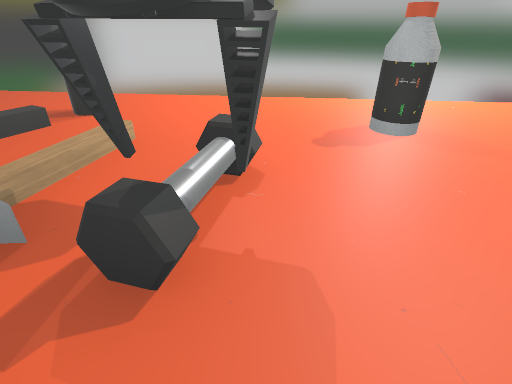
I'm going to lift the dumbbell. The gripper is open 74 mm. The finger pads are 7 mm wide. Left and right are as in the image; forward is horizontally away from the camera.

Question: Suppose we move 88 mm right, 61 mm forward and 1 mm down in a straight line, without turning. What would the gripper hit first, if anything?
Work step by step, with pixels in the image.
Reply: Path of the gripper's tip: (184, 160) to (306, 134)
Height above the table: 37 mm to 36 mm
After 71 mm, a finger hits the dumbbell at (226, 134).
Answer: The dumbbell
